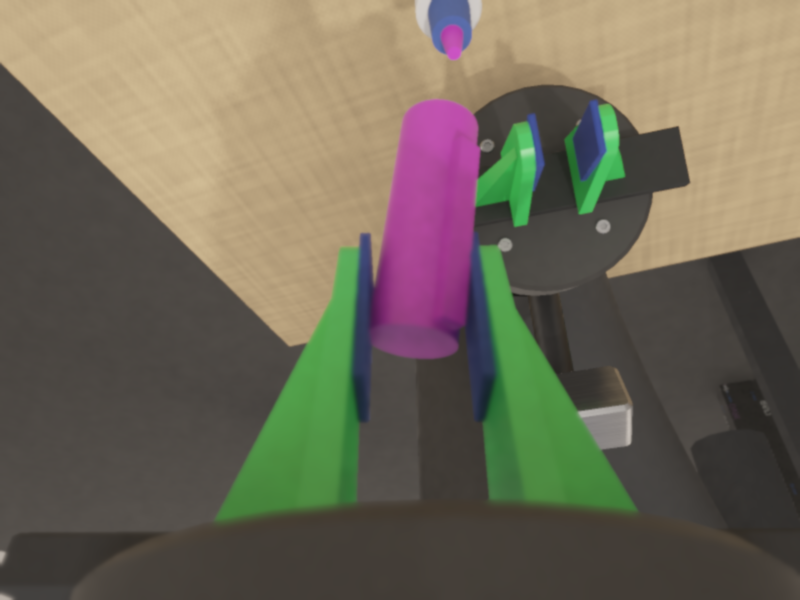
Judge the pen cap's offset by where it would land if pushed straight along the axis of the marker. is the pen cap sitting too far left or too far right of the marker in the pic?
too far left
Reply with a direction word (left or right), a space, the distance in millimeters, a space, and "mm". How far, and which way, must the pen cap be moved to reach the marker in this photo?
right 4.8 mm
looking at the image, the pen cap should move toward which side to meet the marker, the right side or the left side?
the right side
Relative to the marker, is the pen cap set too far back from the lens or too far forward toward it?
Too far forward toward the lens, 1.6 mm.
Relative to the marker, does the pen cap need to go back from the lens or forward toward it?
Back from the lens, 1.6 mm.
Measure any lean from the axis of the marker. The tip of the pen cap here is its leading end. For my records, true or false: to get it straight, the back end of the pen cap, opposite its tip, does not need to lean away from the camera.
True
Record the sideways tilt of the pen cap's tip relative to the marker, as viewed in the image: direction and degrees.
Right, 10°
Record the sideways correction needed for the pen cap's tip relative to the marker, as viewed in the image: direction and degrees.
Left, 10°
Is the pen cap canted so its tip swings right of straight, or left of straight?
Right
